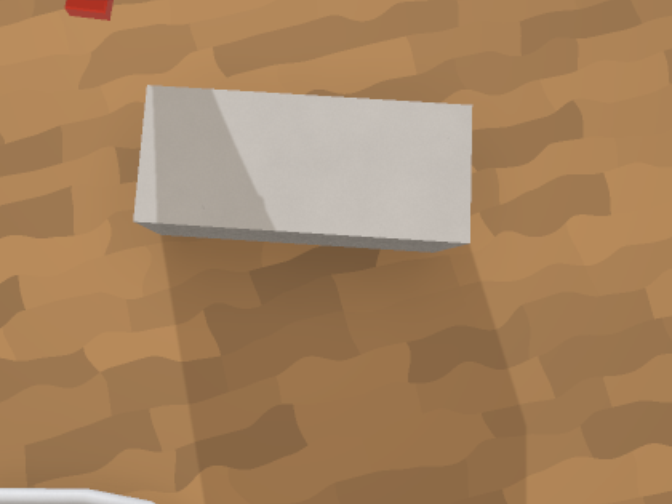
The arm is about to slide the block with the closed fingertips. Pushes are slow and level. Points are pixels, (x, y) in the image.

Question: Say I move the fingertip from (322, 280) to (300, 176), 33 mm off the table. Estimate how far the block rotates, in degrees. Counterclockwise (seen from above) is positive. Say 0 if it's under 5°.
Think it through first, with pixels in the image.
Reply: In the image, it goes mostly up.
The center of mass is at (302, 175).
The push's line passes through the center of mass.
Pushing up, through the center of mass, slides it with almost no turn.
Answer: 0
